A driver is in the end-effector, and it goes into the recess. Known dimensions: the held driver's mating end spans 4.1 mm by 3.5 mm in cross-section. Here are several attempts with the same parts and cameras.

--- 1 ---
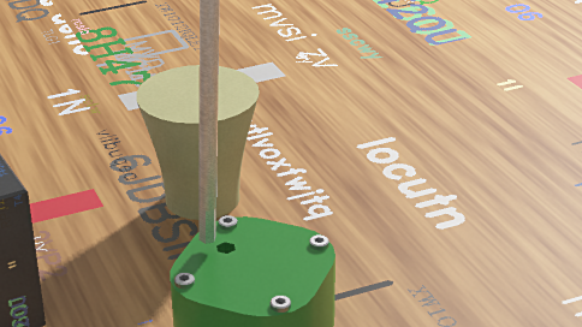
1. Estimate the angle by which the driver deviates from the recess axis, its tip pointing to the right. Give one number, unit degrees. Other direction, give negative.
-3

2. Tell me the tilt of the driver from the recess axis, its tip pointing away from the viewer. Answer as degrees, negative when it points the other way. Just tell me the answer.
5

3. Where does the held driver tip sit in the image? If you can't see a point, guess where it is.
(207, 239)

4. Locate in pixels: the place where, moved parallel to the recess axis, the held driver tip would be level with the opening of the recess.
(207, 247)

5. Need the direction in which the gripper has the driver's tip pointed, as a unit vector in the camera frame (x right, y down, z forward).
[0.02, 0.81, 0.59]

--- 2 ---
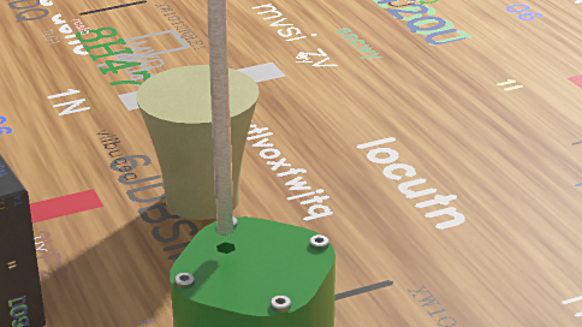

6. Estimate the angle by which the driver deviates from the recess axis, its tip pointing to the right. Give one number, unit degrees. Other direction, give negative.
0

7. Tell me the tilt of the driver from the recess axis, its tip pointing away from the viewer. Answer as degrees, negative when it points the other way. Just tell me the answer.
0

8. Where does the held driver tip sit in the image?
(225, 231)

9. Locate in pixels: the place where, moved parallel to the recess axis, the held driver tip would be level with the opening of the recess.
(225, 247)

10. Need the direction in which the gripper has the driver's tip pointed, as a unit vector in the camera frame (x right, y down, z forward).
[0.06, 0.86, 0.52]

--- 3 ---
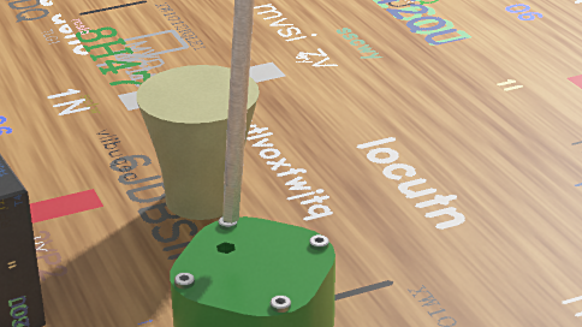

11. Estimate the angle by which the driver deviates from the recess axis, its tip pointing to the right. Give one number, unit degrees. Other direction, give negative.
-5

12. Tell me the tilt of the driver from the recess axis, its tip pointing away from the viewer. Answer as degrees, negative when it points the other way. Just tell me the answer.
2

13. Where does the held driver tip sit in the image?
(230, 218)

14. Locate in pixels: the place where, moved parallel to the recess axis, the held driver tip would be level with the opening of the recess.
(231, 249)

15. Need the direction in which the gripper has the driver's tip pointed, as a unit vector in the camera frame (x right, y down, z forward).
[-0.02, 0.84, 0.55]

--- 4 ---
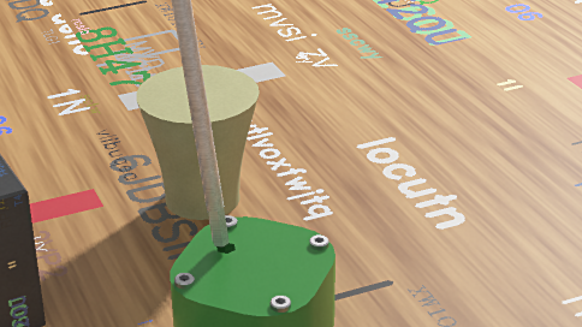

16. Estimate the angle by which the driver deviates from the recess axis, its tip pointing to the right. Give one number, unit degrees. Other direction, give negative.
6

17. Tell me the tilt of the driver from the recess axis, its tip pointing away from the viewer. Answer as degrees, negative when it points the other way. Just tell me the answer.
-1

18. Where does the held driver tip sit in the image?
(221, 243)

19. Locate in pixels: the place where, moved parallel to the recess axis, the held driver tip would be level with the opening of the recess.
(221, 248)

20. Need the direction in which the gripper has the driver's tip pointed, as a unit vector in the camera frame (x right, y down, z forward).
[0.16, 0.86, 0.49]

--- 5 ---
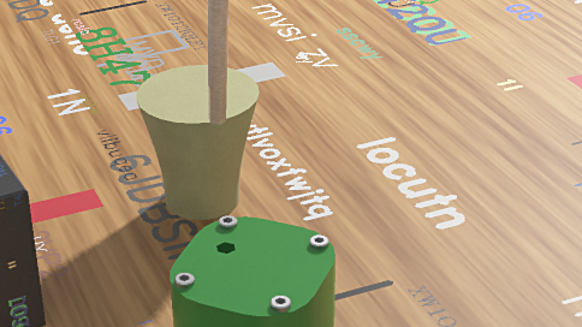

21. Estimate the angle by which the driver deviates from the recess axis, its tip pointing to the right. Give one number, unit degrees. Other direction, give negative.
-2

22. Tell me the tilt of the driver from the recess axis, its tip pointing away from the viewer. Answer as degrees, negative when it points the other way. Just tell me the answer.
11

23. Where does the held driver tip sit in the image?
(217, 120)

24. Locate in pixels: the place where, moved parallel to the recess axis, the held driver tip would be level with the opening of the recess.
(222, 251)

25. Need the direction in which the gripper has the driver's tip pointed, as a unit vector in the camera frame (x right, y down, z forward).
[0.03, 0.74, 0.67]

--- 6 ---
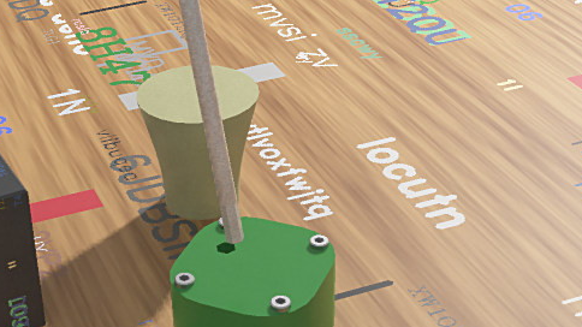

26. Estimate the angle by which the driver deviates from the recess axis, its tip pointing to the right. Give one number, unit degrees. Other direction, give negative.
8

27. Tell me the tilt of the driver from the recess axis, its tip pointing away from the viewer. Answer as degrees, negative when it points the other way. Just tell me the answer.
-5

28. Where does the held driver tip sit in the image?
(235, 240)

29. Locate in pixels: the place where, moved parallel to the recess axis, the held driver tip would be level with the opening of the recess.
(236, 275)

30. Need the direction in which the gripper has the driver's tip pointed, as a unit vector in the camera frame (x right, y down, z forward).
[0.19, 0.88, 0.43]

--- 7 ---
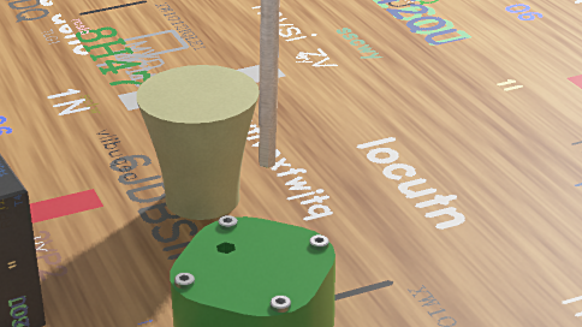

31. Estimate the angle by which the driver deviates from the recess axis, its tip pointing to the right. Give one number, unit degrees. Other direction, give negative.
-2

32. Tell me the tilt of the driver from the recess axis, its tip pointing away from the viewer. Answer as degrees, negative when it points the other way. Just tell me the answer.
-2

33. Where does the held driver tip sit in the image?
(266, 163)

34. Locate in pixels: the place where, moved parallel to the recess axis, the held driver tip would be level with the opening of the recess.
(268, 247)

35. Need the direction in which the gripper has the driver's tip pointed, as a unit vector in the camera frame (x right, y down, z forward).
[0.03, 0.87, 0.49]

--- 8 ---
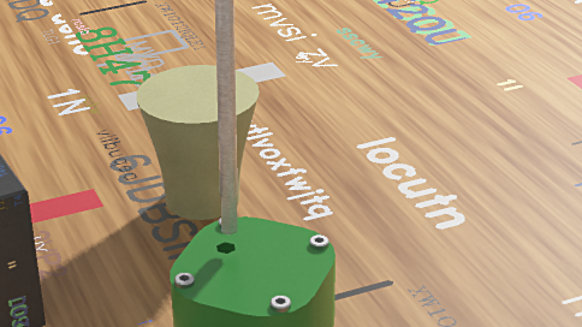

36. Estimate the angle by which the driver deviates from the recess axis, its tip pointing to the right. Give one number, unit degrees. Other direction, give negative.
-1

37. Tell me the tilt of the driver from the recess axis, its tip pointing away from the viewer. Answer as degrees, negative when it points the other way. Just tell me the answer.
-1

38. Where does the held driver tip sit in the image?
(229, 230)

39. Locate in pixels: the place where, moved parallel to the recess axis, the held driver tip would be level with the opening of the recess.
(230, 246)

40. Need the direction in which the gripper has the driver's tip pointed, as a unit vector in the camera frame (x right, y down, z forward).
[0.05, 0.86, 0.50]
